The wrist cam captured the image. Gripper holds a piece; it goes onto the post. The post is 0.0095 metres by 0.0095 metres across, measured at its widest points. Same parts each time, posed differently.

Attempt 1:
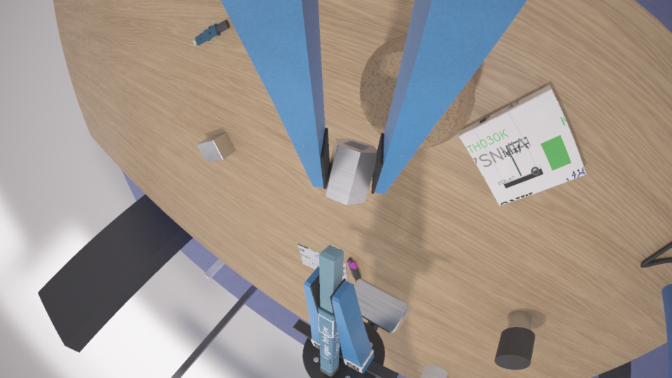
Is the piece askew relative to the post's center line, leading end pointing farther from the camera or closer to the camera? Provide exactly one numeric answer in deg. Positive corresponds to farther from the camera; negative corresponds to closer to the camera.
-6

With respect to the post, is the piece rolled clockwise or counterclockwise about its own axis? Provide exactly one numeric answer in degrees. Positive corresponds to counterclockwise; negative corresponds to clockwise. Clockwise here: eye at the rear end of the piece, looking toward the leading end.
+8

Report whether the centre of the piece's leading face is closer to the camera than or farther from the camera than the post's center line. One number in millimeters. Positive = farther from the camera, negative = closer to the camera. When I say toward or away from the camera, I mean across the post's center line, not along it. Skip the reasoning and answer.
+10.5

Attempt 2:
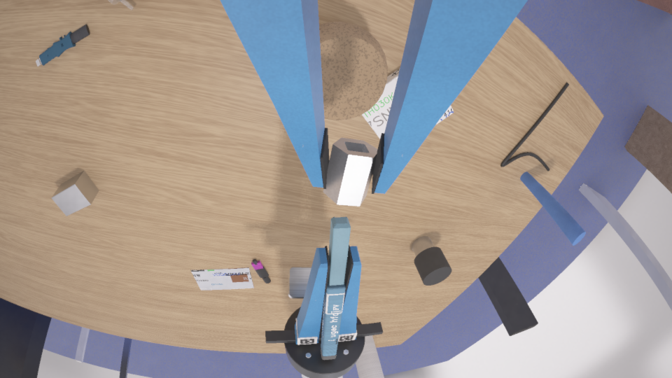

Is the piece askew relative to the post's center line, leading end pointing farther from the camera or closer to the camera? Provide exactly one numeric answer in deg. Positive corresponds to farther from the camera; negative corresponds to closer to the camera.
+2

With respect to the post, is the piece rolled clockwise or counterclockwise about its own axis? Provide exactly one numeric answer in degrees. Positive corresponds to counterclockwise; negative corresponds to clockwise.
-1

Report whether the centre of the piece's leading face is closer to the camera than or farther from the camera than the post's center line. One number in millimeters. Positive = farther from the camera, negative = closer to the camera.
-4.6

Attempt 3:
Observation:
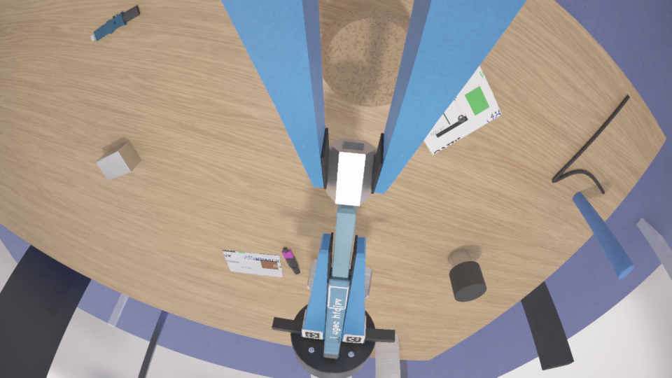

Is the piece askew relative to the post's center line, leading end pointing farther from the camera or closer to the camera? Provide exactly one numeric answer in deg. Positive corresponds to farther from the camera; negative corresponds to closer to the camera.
0

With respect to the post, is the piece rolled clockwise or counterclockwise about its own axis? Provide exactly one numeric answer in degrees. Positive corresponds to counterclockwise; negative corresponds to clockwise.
0

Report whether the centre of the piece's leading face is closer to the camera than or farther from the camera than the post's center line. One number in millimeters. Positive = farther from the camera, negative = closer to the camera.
0.0

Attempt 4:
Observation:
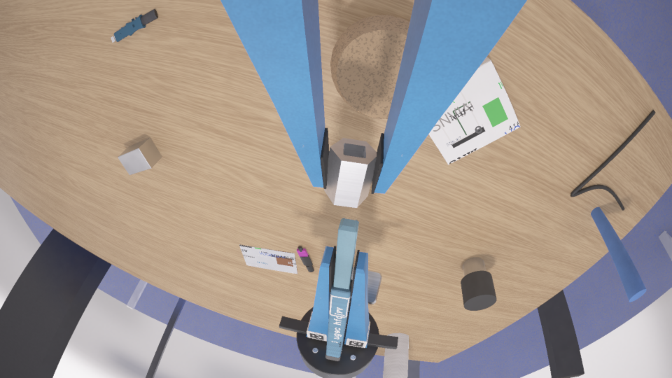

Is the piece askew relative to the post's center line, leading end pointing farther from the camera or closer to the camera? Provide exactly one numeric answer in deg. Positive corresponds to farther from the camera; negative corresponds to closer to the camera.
+10

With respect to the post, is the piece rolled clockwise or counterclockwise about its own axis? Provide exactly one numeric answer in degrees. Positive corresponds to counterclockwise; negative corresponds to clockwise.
+8

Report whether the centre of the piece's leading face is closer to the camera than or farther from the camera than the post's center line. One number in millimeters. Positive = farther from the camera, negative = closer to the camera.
+4.1

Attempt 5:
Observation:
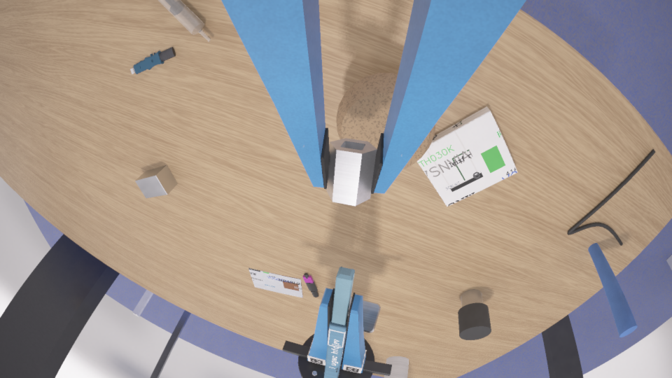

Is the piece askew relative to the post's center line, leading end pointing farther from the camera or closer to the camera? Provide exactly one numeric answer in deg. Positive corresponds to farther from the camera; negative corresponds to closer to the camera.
0

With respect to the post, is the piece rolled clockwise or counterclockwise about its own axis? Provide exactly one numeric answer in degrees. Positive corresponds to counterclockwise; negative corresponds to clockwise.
0

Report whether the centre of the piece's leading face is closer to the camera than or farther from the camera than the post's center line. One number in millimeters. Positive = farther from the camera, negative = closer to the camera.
+0.4

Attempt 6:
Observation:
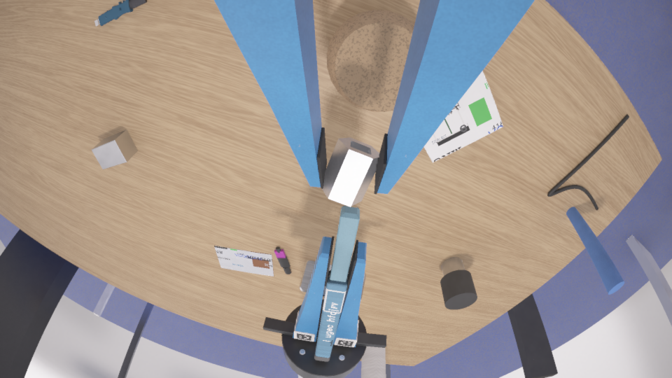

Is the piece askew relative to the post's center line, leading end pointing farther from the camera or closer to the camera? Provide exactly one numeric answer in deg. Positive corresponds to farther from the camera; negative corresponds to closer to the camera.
-2

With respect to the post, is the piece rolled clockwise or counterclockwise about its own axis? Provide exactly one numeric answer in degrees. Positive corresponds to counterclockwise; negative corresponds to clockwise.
0

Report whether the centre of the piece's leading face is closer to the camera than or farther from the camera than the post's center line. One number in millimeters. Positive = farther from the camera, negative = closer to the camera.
+1.4
